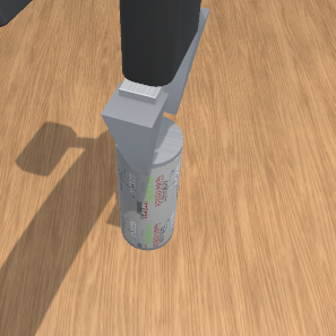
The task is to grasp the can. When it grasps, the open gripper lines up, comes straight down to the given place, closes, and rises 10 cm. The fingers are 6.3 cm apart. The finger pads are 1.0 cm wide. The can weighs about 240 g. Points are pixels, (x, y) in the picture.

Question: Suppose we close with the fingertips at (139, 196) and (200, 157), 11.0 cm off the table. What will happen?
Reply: It slips out as the fingers close.
